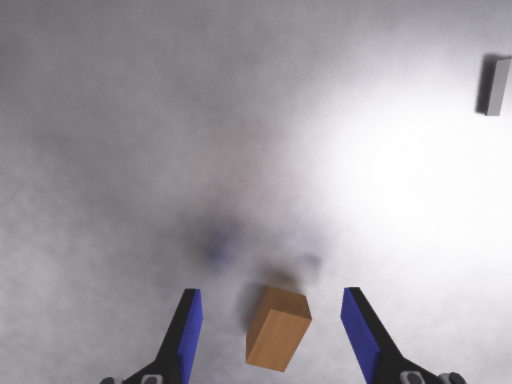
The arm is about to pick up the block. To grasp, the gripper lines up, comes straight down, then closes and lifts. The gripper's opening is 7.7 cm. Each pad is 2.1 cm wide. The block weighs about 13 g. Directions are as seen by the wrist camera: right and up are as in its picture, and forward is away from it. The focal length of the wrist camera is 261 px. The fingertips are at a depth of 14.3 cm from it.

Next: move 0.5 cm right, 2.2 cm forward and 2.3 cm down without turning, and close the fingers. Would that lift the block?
Yes.

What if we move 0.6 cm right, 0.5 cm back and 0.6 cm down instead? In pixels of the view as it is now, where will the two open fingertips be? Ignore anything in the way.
(210, 320) and (355, 318)

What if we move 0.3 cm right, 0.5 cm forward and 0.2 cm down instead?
(209, 303) and (344, 301)
